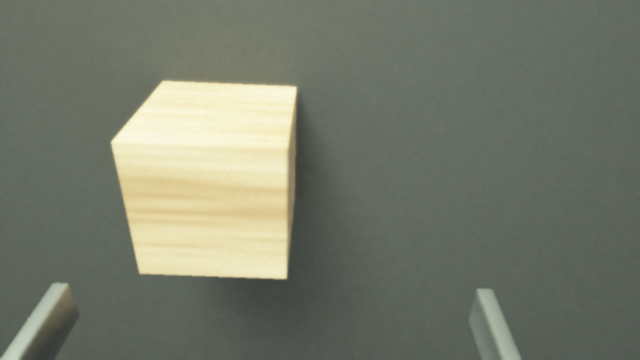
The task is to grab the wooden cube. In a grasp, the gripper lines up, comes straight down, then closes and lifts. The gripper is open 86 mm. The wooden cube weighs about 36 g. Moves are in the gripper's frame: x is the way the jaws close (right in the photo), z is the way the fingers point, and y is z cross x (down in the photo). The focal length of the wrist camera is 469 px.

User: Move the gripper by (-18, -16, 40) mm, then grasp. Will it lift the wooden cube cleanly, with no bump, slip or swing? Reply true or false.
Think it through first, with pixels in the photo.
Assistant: Open fingertips: (60, 145) and (376, 149)
Their height above the table: 19 mm
Way in: clear.
The fingers overlap it by 20 mm from their tips.
Width at the pads: 38 mm
Once gripped, the pads press on it head-on.
Weight: about 36 g
Center of mass: (221, 175), 8 mm horizontally from the middle of where it's gripped
The pads can hold that.
Answer: true
